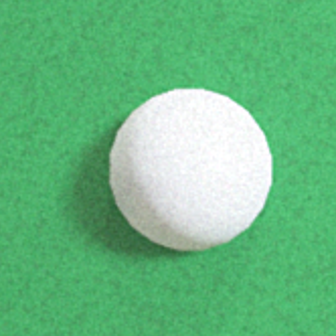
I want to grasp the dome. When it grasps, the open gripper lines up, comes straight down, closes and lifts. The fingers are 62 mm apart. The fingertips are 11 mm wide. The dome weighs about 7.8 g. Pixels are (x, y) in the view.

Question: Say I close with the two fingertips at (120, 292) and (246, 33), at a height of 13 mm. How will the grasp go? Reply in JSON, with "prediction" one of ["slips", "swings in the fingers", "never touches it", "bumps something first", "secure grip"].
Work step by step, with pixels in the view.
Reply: Way in: clear.
The fingers overlap it by 5 mm from their tips.
They meet a corner or a slope.
That's too steep for friction to hold.
Answer: {"prediction": "slips"}
